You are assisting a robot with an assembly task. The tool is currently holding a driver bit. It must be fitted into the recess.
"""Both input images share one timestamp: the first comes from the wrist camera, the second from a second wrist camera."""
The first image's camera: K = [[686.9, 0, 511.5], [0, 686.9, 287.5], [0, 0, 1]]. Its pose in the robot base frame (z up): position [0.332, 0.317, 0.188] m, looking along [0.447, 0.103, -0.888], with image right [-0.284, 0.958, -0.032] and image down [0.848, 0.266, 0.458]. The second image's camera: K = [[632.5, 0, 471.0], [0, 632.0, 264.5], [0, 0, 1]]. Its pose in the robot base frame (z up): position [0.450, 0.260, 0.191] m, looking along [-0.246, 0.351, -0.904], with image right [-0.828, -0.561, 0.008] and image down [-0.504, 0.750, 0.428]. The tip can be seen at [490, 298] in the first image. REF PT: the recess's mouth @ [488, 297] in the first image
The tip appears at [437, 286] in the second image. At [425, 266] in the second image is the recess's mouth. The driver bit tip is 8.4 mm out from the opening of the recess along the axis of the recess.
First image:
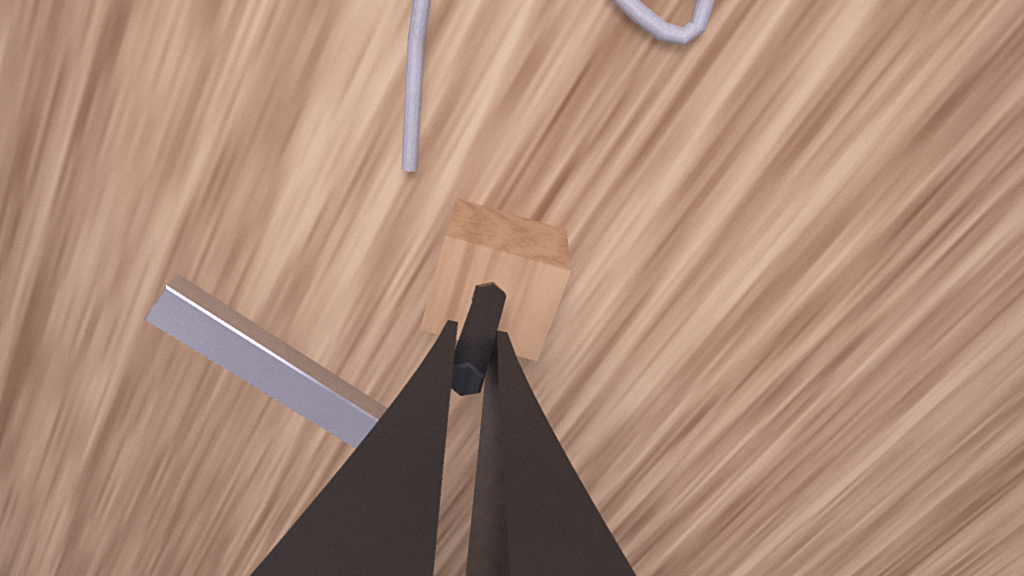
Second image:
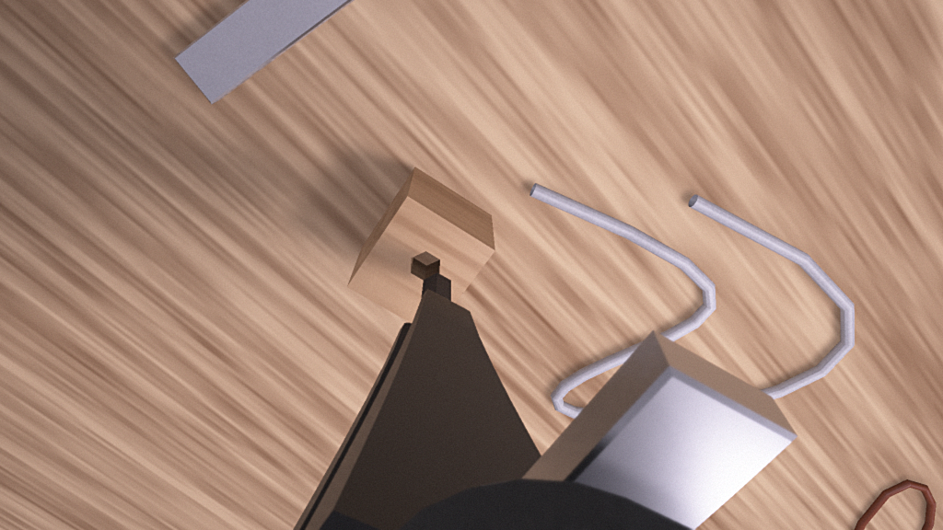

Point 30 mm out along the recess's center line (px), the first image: [480, 359]
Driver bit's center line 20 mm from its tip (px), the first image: [477, 340]
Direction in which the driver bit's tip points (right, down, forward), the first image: [0.12, -0.46, 0.88]
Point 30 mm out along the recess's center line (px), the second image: [418, 319]
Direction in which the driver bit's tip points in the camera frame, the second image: [-0.03, -0.35, 0.94]
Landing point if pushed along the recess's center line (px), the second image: [438, 273]
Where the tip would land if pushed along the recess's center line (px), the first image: [492, 283]
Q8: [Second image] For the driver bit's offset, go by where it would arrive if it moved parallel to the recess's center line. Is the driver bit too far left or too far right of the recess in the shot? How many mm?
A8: Right, 3.9 mm
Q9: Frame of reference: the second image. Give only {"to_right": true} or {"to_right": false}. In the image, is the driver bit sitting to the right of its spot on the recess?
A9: {"to_right": true}
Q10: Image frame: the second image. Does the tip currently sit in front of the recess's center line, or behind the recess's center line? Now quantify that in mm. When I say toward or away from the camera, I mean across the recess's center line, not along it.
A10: 1.7 mm behind
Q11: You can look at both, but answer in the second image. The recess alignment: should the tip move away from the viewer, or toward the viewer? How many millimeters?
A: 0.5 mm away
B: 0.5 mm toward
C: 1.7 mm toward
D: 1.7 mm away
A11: C
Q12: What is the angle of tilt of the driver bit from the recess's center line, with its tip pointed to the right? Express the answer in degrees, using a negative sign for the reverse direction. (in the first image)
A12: +5
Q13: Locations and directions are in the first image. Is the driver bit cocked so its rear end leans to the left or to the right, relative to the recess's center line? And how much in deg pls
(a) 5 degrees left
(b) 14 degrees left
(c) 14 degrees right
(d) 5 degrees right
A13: a
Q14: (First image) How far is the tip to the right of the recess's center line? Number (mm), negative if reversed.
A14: +0.4
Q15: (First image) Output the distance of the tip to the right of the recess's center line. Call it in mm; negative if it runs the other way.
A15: +0.4
